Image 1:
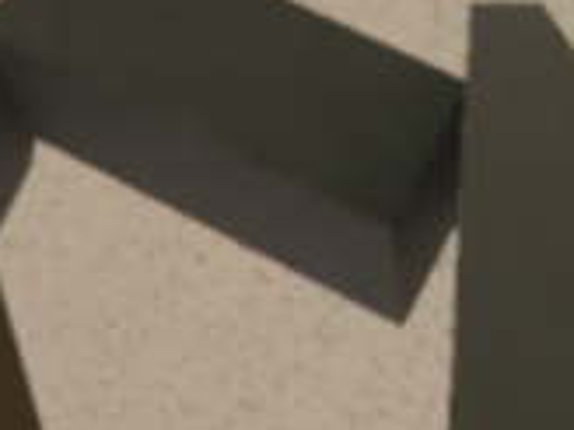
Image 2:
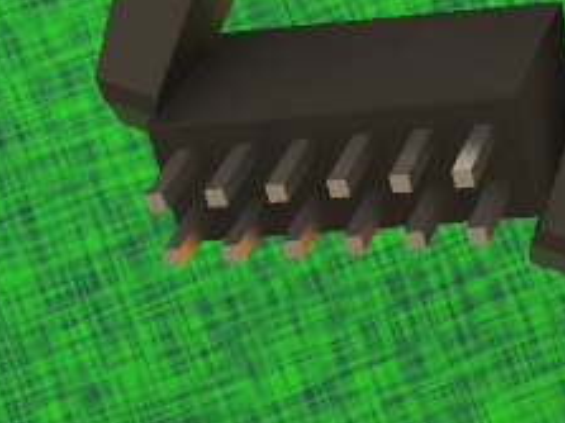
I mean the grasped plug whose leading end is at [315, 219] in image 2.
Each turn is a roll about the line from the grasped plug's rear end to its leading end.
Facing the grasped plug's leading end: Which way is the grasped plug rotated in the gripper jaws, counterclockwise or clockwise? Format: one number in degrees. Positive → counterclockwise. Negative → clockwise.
26.4

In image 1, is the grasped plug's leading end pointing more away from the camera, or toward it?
Away

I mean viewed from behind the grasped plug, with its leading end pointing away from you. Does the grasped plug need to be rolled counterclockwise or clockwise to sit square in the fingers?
Counterclockwise

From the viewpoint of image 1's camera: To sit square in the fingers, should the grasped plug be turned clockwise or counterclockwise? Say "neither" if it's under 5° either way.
Counterclockwise

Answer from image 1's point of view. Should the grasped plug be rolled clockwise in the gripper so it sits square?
No
